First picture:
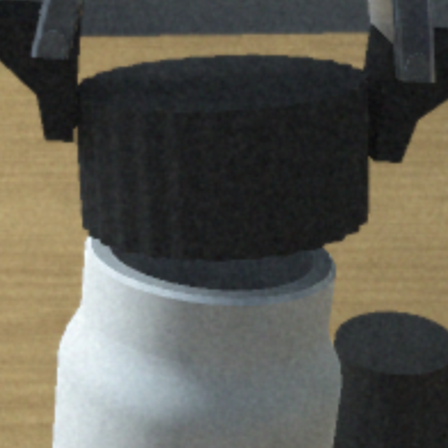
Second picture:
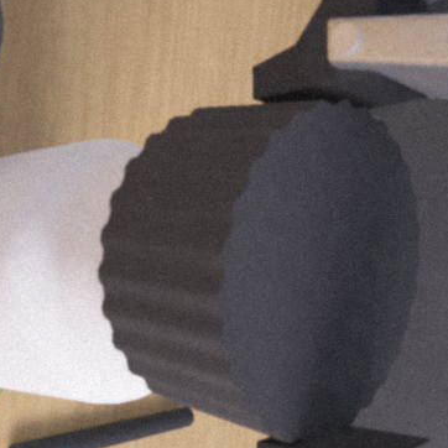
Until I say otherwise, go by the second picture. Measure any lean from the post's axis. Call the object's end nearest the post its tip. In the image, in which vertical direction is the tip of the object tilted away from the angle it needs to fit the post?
Up
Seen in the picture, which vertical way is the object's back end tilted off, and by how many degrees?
Down, 7°
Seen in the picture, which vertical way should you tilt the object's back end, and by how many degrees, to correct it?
Up, 7°
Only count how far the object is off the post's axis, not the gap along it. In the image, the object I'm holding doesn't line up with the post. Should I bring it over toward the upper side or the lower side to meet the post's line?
lower
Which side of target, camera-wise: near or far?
Near.
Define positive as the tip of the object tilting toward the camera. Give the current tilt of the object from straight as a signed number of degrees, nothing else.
-4
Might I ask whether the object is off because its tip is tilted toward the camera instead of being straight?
No
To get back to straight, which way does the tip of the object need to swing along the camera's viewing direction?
Toward the camera
